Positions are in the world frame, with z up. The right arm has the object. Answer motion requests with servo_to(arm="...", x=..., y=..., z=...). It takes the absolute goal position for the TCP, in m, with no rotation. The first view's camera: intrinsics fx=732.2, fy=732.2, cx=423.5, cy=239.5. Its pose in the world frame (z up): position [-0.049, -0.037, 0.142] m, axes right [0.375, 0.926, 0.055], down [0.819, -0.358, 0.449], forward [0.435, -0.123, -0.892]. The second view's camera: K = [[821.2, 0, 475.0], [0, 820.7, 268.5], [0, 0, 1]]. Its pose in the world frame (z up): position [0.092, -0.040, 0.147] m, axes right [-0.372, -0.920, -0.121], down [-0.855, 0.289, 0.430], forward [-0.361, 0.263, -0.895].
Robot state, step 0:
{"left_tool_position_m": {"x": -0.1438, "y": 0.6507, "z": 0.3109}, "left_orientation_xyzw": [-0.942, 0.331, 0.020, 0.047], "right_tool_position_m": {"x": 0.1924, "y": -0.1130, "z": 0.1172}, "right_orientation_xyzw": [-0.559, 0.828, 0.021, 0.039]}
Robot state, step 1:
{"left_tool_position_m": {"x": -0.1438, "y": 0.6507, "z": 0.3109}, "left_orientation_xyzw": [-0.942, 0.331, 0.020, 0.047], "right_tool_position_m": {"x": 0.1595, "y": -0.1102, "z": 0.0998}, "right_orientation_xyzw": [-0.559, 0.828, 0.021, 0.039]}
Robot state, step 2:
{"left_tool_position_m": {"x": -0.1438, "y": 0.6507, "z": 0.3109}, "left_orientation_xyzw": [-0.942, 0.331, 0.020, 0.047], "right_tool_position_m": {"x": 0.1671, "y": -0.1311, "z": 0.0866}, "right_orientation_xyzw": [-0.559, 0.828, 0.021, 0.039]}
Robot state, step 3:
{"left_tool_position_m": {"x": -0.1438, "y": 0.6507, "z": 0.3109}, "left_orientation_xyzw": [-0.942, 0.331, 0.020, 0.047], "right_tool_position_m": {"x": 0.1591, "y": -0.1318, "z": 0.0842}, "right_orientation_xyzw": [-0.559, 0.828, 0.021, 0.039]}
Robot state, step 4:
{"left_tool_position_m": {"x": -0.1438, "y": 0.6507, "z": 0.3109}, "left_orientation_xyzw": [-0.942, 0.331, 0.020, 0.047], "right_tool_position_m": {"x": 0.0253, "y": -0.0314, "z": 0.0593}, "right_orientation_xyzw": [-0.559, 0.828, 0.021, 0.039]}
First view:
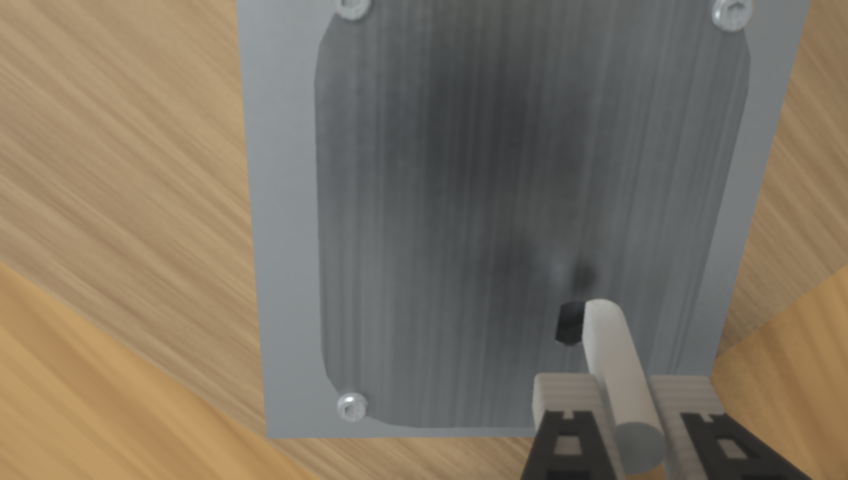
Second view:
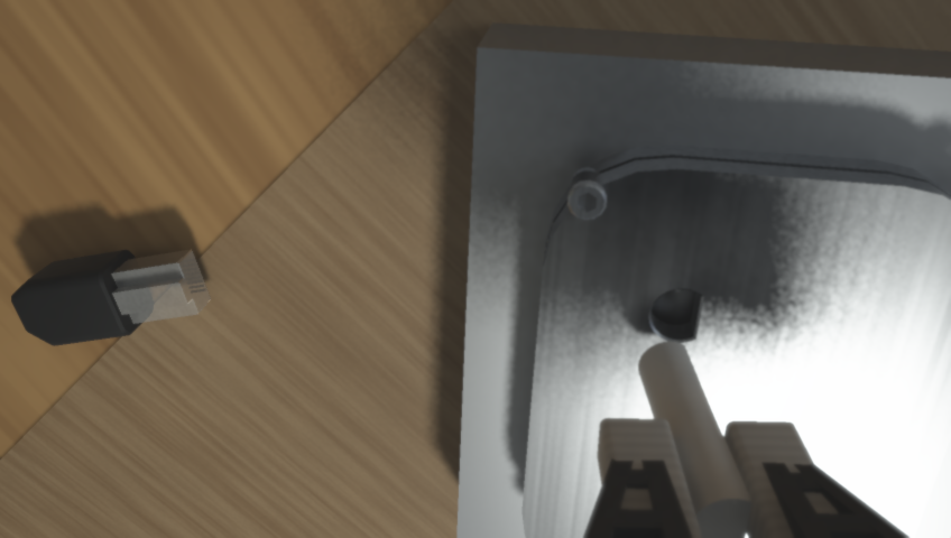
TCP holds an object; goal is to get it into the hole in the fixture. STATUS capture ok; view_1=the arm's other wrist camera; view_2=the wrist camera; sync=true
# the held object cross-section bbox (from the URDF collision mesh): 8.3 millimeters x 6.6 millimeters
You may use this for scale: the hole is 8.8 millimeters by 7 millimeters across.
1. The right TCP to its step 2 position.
servo_to(arm="right", x=0.1671, y=-0.1311, z=0.0866)
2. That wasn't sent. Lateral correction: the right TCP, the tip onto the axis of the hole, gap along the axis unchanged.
servo_to(arm="right", x=0.0289, y=-0.0353, z=0.0593)
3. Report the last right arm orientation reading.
[-0.559, 0.828, 0.021, 0.039]
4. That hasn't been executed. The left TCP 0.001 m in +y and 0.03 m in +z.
servo_to(arm="left", x=-0.1438, y=0.6517, z=0.3409)
